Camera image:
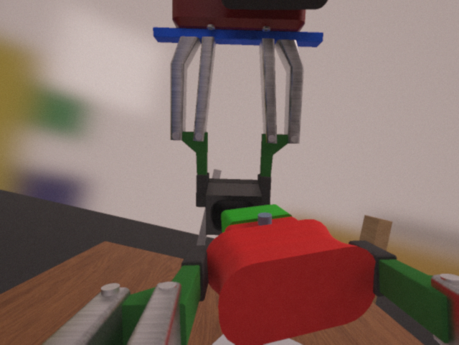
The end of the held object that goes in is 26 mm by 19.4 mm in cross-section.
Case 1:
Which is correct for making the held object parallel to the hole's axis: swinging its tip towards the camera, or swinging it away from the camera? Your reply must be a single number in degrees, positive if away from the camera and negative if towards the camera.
-8

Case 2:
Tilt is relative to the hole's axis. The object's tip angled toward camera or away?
away

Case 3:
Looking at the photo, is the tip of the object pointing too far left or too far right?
It's pointing too far left.

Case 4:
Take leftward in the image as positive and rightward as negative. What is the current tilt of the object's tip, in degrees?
14°

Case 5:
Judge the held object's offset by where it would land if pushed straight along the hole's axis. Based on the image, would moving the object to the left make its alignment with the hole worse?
No

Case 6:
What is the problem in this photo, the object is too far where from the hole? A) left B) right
B

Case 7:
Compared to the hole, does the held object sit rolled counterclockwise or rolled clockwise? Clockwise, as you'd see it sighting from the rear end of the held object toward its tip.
Counterclockwise

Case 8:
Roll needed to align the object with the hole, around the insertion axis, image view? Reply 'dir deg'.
cw 4

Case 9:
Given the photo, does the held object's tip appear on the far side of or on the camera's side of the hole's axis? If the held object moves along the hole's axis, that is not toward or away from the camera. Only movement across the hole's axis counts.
Camera's side

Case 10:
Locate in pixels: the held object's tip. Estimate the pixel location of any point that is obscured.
[240, 219]

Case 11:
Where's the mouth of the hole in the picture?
[233, 216]

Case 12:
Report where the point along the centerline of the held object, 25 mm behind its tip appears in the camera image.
[253, 235]

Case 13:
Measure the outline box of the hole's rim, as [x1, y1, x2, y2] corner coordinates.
[211, 201, 254, 230]

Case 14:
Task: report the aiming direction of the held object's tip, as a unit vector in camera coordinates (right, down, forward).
[-0.23, -0.16, 0.96]

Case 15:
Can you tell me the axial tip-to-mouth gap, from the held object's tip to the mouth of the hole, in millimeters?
7.3

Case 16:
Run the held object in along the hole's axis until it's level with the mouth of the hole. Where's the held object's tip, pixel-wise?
[240, 214]

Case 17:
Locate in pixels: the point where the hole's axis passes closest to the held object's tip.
[233, 221]
